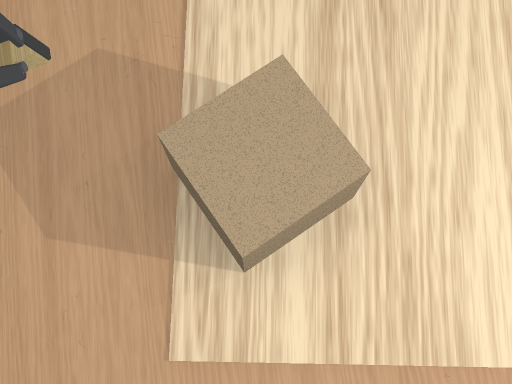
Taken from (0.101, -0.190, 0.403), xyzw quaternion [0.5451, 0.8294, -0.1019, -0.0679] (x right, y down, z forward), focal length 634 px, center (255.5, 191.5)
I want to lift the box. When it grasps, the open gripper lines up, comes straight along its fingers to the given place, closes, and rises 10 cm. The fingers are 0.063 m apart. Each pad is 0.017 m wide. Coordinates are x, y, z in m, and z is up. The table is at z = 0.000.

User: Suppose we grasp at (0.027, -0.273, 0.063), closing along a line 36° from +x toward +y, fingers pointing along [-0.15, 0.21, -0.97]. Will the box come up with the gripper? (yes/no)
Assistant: no
